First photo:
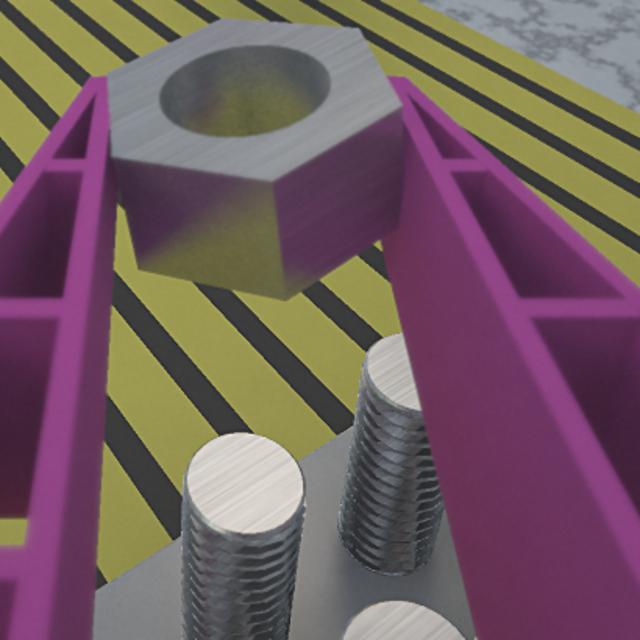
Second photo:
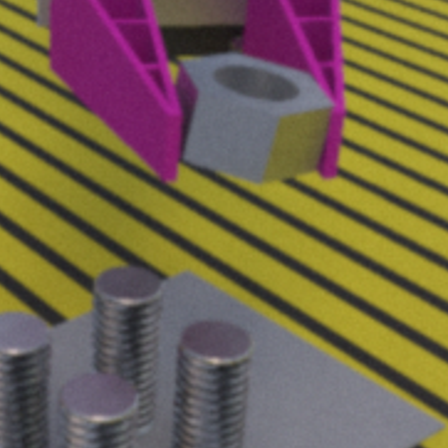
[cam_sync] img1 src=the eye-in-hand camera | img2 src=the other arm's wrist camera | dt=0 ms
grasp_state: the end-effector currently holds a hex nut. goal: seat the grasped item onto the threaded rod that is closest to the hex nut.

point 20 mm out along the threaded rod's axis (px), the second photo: (222, 273)
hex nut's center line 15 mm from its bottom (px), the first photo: (245, 102)
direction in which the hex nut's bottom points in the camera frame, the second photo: [-0.15, 0.86, 0.49]

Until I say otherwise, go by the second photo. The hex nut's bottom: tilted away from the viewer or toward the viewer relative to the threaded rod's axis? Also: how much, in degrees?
toward, 2°

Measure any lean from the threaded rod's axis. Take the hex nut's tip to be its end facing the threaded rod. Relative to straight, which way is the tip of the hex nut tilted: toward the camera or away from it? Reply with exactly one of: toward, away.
toward
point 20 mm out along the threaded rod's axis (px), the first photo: (251, 393)
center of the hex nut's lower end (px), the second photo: (238, 149)

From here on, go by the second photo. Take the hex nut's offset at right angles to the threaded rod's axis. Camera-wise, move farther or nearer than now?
Farther

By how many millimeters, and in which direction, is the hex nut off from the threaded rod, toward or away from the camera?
0.7 mm toward the camera
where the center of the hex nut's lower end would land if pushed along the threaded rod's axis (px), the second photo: (219, 341)

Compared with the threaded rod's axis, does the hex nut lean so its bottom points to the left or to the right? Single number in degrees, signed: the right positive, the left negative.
-9
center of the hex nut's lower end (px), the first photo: (258, 201)
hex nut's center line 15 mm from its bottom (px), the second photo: (254, 90)
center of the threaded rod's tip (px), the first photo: (245, 480)
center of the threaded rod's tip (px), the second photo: (216, 339)
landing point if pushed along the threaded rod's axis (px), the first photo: (240, 475)

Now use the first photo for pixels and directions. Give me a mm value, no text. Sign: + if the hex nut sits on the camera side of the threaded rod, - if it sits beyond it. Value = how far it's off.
-0.8

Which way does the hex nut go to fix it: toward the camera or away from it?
Toward the camera, 0.8 mm.

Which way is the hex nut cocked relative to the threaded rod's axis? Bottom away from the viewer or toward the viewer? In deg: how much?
away, 1°

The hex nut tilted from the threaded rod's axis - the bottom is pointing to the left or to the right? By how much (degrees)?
right, 9°
